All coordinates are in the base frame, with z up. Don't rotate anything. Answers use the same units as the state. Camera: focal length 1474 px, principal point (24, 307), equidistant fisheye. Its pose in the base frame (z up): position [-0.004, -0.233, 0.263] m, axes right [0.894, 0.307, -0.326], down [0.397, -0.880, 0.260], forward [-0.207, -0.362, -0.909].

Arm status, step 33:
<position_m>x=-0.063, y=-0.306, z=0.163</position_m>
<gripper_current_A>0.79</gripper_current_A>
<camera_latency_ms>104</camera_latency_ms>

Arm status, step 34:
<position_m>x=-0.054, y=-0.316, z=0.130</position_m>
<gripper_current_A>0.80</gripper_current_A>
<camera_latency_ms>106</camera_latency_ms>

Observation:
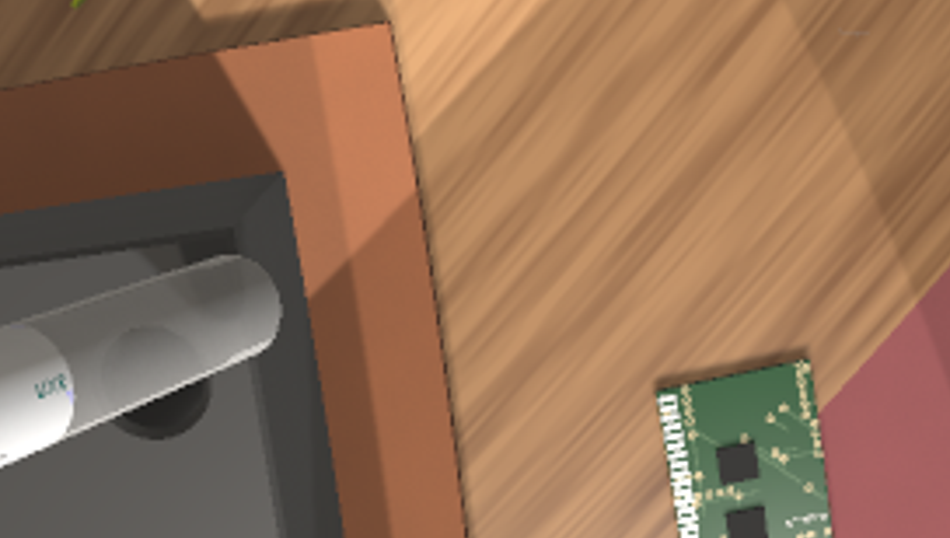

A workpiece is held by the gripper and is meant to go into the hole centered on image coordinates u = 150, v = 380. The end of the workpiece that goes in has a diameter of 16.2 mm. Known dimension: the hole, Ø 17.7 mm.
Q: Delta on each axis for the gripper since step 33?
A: x=0.009, y=-0.010, z=-0.033

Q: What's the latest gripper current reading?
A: 0.80 A

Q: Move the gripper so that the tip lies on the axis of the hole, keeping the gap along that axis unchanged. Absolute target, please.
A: x=-0.063, y=-0.335, z=0.130
